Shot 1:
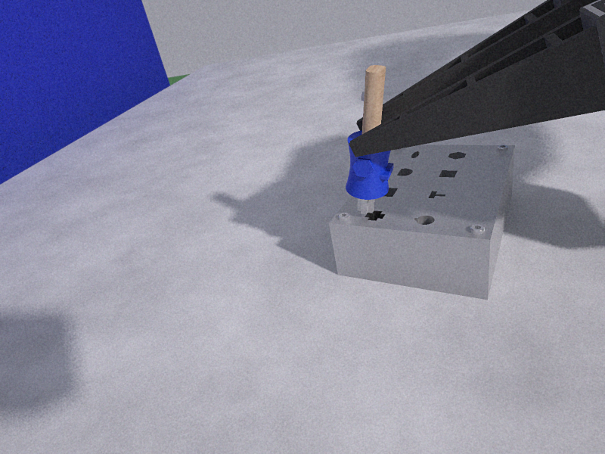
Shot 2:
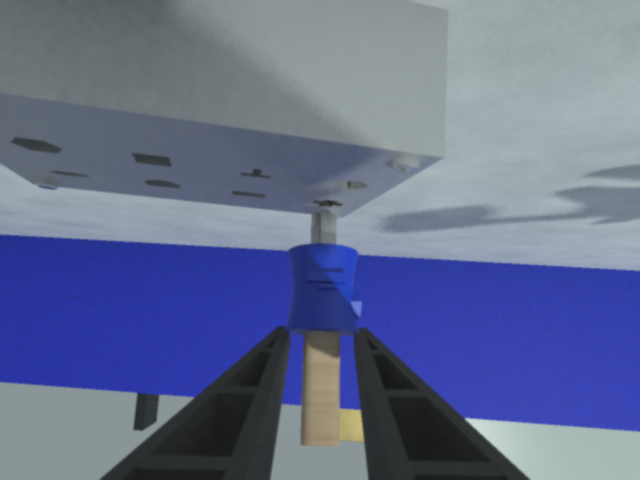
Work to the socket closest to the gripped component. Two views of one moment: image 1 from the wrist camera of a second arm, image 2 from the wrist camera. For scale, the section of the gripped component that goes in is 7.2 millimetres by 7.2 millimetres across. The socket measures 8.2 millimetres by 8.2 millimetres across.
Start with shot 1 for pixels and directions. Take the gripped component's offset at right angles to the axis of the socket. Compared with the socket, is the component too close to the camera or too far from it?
Too far
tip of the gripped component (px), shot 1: (365, 210)
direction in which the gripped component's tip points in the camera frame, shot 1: [0.02, 0.81, 0.58]
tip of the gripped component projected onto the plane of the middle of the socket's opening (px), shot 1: (366, 214)

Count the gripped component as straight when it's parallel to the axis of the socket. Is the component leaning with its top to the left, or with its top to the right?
Top to the right

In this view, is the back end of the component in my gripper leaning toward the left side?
No
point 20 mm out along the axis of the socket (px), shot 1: (370, 176)

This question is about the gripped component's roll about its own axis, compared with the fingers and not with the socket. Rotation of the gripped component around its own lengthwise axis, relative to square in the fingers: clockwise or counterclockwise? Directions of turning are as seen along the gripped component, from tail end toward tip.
clockwise
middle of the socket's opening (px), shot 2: (327, 203)
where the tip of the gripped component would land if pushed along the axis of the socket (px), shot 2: (324, 206)

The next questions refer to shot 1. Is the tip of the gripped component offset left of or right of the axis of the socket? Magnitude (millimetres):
4 mm left

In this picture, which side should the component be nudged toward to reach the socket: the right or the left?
It should be nudged toward the right.
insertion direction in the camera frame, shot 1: [0.18, 0.84, 0.50]
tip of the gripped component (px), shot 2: (323, 214)

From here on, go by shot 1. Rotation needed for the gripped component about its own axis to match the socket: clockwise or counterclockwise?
clockwise
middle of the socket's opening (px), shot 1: (375, 215)
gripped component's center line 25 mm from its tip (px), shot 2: (322, 297)

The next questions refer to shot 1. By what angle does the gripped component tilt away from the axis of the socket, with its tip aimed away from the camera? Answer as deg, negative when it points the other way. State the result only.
4

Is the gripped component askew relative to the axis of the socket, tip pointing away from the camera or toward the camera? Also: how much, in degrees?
4 degrees away
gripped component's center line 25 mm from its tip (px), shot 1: (369, 161)
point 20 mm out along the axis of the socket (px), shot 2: (323, 272)

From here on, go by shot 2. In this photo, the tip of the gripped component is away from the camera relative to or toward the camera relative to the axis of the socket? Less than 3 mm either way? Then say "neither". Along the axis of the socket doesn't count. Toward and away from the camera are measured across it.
away

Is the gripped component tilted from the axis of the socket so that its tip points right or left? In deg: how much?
2 degrees left

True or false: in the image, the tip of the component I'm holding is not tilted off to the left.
False

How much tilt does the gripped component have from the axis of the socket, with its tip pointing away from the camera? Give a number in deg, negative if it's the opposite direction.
10

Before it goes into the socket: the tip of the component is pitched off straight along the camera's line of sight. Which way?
Away from the lens
